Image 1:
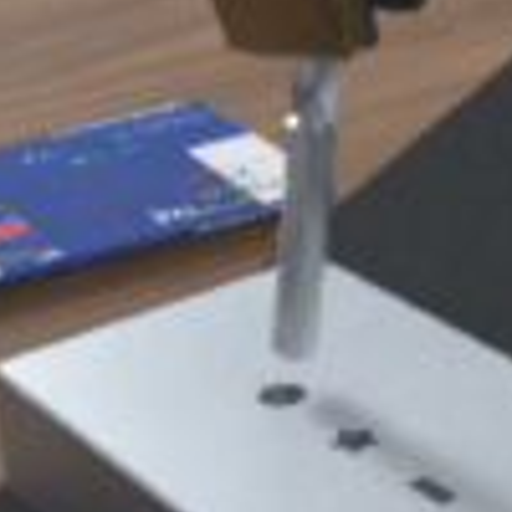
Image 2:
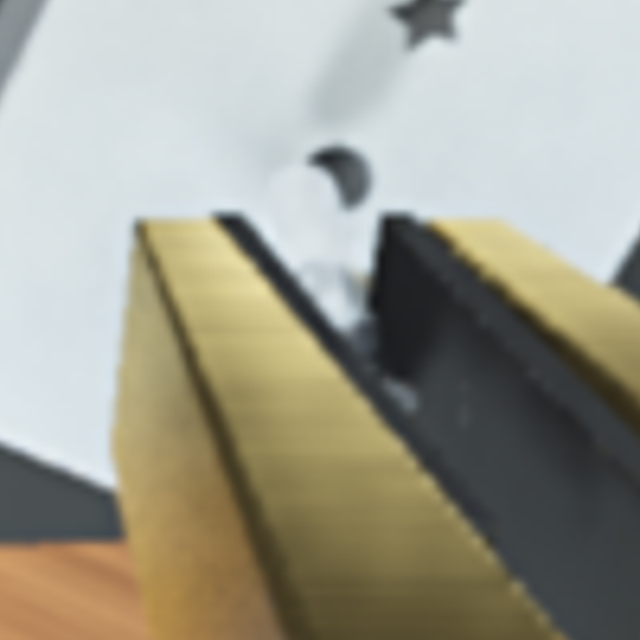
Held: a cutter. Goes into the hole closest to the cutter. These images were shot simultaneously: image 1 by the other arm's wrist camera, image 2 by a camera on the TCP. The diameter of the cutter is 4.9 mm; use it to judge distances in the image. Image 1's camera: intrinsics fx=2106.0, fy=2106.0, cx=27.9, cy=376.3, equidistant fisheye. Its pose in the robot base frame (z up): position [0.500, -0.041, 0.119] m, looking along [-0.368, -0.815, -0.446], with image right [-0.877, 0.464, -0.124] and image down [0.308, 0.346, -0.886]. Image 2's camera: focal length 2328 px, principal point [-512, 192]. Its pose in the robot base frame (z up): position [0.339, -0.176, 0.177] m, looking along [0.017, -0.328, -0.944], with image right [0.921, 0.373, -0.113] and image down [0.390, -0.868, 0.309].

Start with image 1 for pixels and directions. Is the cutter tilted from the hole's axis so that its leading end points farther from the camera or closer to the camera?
closer
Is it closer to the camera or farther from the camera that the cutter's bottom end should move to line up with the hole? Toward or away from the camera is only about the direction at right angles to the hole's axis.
closer
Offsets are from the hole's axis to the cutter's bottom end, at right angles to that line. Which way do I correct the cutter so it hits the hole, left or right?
left
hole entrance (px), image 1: [282, 394]
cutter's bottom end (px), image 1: [294, 354]
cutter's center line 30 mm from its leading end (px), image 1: [315, 78]
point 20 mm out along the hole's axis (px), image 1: [267, 219]
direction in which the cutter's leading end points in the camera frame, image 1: [-0.03, 0.92, 0.39]
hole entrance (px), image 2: [335, 180]
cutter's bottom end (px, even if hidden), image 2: [299, 197]
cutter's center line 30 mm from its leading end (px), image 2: [336, 319]
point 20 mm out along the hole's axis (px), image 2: [410, 278]
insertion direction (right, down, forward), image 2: [0.11, -0.31, 0.94]
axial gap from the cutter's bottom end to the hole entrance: 3 mm
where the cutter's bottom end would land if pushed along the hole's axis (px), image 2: [288, 183]
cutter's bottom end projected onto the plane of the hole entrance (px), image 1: [296, 381]
